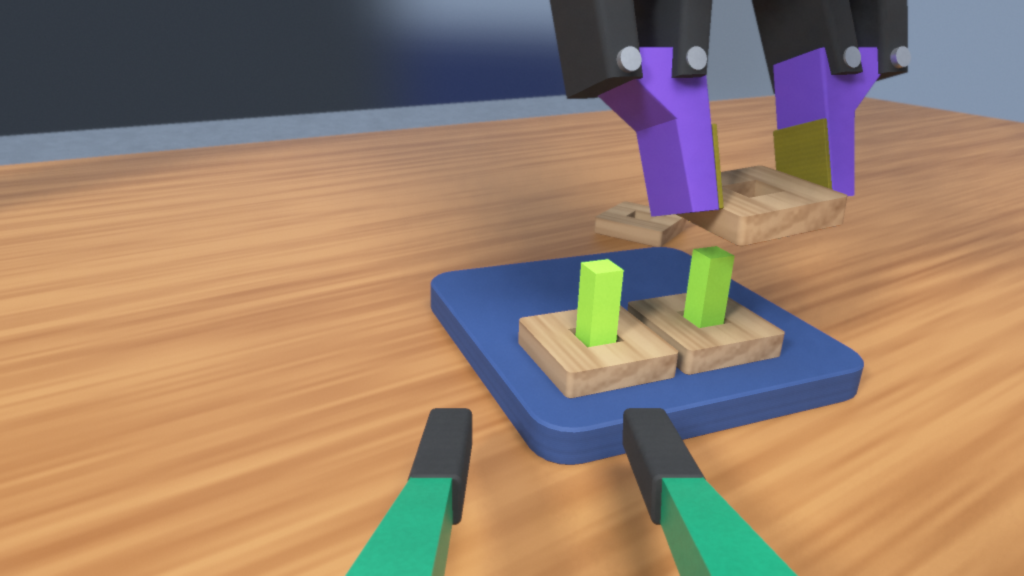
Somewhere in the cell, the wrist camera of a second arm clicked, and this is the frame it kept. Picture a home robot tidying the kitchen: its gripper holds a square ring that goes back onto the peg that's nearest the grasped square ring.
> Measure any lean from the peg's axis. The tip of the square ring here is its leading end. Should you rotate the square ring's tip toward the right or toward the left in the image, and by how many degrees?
Toward the left, 4°

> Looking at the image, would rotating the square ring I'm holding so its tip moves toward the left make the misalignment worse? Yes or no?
No

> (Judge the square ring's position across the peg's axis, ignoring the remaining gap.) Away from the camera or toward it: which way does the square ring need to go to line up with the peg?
away

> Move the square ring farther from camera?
Yes

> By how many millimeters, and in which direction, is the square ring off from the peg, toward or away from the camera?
4.9 mm toward the camera

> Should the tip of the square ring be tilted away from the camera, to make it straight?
No

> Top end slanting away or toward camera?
toward

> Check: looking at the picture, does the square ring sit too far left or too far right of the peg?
Too far right
